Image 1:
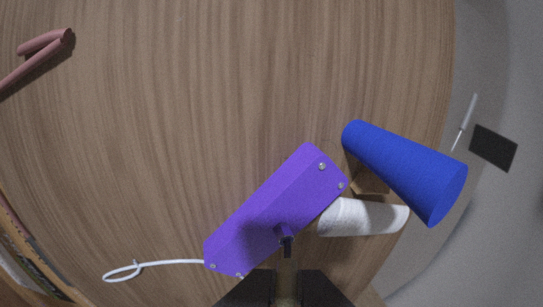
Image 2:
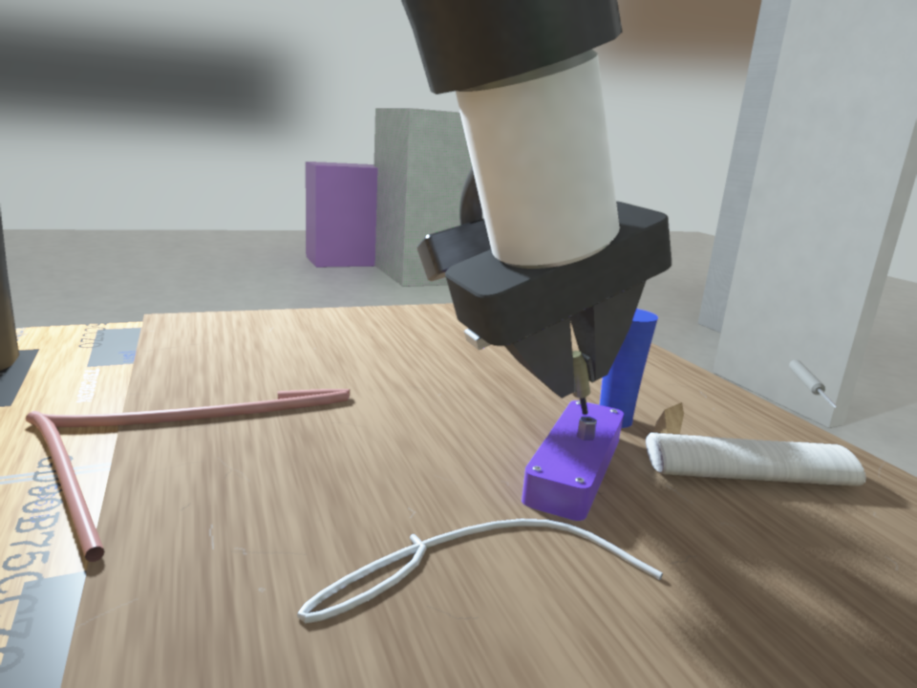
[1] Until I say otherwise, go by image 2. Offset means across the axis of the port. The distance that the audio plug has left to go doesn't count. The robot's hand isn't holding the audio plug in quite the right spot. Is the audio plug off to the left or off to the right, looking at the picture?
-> It's off to the left.
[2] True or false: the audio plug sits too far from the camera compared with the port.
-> True
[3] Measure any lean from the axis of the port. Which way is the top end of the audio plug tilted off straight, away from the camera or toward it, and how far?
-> Toward the camera, 15 degrees
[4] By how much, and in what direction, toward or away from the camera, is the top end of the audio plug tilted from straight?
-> 15° toward the camera
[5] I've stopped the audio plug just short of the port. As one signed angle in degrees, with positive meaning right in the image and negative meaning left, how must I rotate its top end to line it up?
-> 14°
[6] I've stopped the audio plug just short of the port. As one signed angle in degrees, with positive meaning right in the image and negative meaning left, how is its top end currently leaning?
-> -14°
